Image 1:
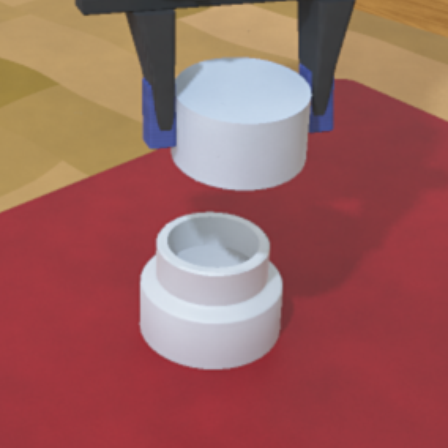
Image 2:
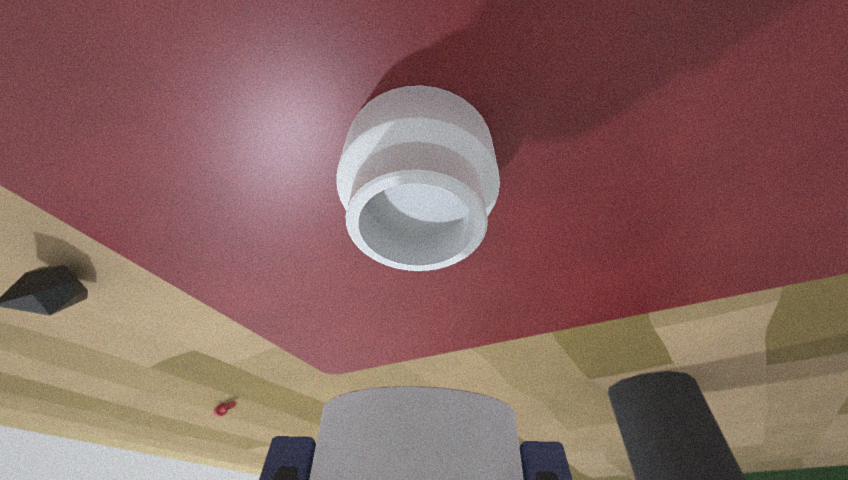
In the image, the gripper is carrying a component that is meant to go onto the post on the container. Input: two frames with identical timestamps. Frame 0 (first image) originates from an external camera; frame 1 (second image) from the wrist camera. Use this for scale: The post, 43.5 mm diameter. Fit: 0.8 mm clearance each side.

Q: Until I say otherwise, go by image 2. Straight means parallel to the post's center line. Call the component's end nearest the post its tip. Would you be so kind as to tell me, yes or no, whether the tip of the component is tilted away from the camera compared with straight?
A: No

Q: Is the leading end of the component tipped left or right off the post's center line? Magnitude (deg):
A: Right, 0.6°

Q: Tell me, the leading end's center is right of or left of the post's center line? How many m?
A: Right, 0.0021 m

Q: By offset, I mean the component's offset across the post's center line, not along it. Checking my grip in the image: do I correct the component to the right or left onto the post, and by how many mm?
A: Left, 2.1 mm

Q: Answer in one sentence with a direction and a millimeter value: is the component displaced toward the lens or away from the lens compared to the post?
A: It is displaced 18.6 mm away from the lens.

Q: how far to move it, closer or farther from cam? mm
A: closer, 18.6 mm
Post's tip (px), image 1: (213, 241)
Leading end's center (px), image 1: (238, 153)
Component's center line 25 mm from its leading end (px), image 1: (241, 91)
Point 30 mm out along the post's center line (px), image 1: (216, 172)
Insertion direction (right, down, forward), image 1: [-0.03, 0.93, 0.36]
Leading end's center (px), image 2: (419, 415)
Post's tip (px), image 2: (416, 229)
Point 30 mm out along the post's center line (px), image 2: (413, 315)
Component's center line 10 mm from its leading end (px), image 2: (417, 461)
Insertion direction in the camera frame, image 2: [0.01, -0.74, 0.68]
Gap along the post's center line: 0.0479 m
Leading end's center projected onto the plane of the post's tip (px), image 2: (422, 267)
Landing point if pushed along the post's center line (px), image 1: (232, 267)

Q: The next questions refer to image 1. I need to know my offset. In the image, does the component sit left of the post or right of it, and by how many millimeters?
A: Right of it, 7.6 mm

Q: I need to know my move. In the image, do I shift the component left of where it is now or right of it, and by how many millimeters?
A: Left of it, 7.6 mm
